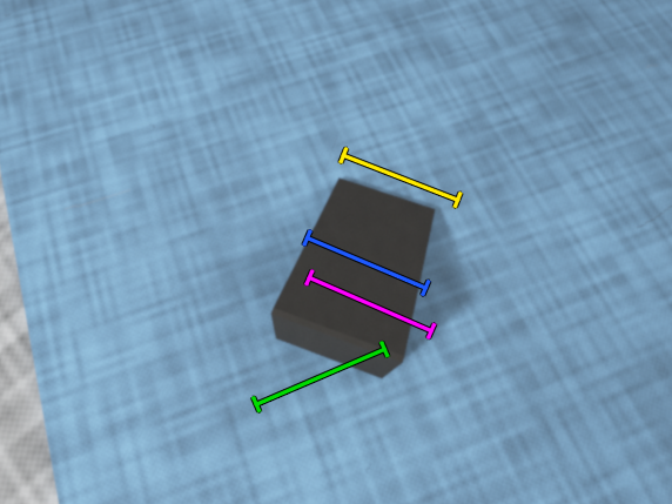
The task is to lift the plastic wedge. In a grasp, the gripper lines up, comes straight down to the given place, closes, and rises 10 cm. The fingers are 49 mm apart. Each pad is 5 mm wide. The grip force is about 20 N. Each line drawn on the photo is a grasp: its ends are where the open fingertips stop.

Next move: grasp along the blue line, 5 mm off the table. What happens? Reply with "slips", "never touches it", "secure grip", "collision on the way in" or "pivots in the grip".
secure grip
